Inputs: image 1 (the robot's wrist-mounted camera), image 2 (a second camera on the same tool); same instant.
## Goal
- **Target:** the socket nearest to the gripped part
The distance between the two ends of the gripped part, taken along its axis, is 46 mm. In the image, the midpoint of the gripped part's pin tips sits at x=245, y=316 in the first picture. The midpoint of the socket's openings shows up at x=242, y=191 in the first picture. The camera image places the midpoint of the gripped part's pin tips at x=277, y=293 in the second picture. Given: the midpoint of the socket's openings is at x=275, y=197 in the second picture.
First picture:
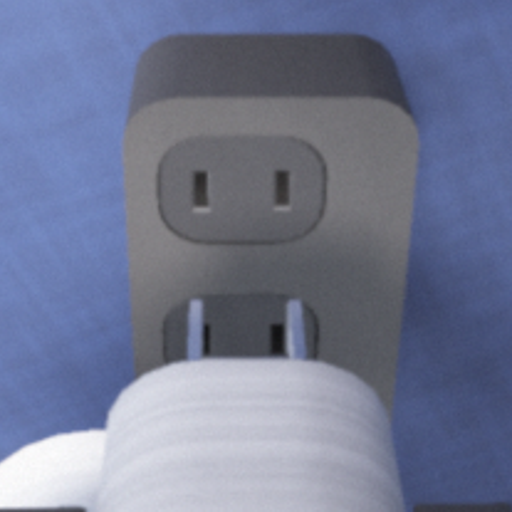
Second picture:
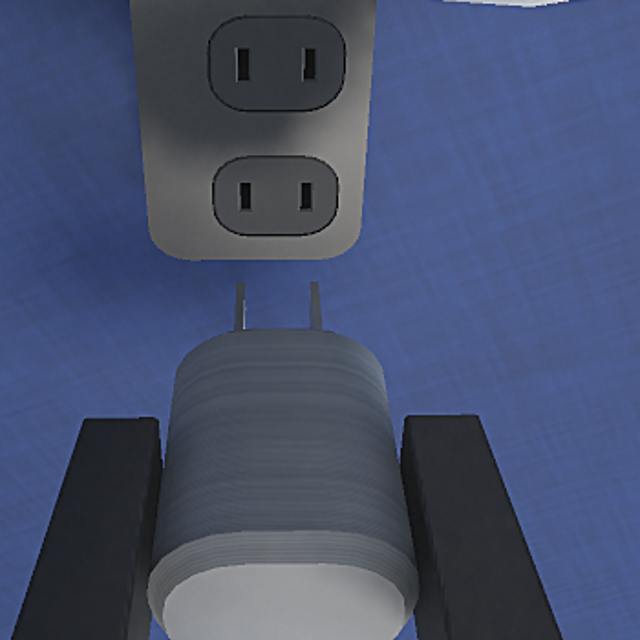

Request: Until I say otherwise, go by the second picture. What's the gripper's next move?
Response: It's lined up and straight, so slide it straight in.
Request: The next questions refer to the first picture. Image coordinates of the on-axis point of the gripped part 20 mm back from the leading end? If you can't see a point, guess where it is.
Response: x=248, y=457
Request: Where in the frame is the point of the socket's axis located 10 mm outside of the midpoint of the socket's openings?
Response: x=243, y=236
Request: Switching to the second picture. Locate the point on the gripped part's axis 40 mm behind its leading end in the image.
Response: x=282, y=559
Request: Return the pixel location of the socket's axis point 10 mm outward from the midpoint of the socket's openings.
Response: x=276, y=232
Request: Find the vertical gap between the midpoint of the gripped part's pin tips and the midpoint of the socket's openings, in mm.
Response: 25.0 mm
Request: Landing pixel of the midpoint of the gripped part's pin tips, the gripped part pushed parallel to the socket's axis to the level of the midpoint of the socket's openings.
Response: x=275, y=197
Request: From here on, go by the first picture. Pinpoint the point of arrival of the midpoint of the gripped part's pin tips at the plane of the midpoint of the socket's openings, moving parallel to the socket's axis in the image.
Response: x=242, y=191
